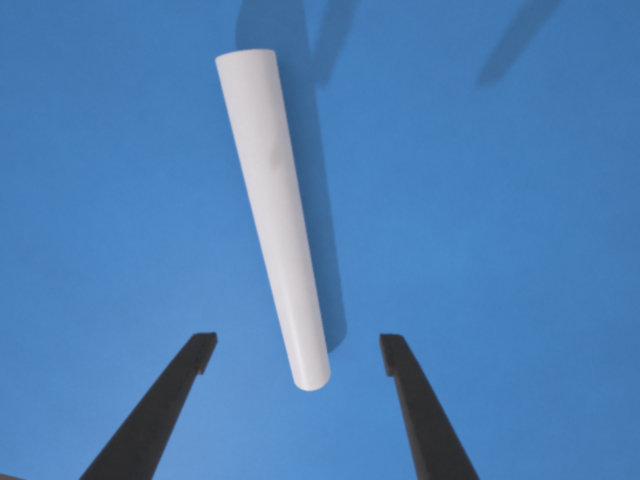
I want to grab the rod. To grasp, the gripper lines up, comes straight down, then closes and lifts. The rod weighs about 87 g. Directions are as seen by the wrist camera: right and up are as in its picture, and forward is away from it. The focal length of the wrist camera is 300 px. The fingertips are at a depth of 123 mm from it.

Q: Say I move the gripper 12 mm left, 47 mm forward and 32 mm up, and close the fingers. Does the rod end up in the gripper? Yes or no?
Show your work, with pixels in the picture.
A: Open fingertips: (224, 253) and (341, 253)
Their height above the table: 12 mm
Way in: clear.
The fingers overlap it by 14 mm from their tips.
Width at the pads: 26 mm
Once gripped, the pads press on it about 5° from head-on.
Weight: about 87 g
Center of mass: (286, 251), 2 mm horizontally from the middle of where it's gripped
The pads can hold that.
Answer: Yes

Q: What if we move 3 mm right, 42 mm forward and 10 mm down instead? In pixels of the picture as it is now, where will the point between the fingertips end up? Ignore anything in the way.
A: (308, 330)

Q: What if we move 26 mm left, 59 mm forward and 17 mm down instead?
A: (262, 332)

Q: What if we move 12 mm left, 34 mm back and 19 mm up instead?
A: (247, 310)

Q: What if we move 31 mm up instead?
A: (298, 260)

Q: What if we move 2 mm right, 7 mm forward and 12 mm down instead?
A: (304, 360)

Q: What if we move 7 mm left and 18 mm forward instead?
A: (285, 324)
